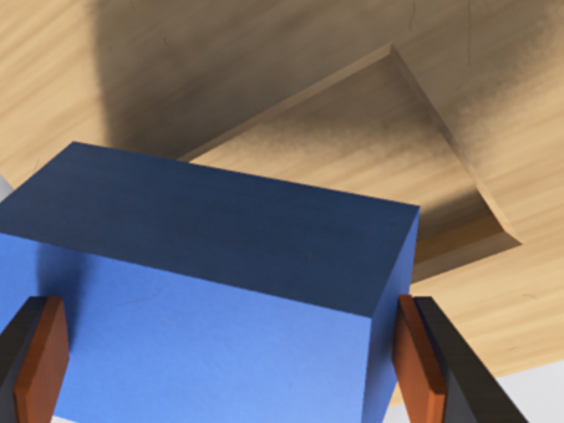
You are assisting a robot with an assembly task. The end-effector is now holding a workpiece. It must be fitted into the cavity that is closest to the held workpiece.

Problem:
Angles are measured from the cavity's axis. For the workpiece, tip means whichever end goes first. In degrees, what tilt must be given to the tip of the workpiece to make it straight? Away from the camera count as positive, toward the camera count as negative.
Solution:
-3°
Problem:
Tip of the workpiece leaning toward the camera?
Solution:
No
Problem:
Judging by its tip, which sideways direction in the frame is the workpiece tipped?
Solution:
Right
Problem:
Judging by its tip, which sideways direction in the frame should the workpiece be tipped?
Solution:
Left
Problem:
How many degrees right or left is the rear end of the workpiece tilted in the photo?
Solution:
5° left.
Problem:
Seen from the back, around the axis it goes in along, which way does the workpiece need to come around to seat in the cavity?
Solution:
Counterclockwise
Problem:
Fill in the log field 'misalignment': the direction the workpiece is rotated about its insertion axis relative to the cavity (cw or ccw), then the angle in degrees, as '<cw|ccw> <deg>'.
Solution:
cw 36
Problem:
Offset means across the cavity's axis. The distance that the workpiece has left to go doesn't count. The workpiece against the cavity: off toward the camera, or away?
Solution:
away
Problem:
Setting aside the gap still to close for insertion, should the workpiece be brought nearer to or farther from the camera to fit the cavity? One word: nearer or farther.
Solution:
nearer
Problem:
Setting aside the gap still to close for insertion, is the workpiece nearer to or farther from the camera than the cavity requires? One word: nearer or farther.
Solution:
farther
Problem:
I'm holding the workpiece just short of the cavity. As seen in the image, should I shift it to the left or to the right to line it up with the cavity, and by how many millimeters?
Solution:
To the right, 5.6 mm
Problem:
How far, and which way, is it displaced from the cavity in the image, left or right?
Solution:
5.6 mm left
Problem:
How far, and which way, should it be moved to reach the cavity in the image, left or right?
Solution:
5.6 mm right
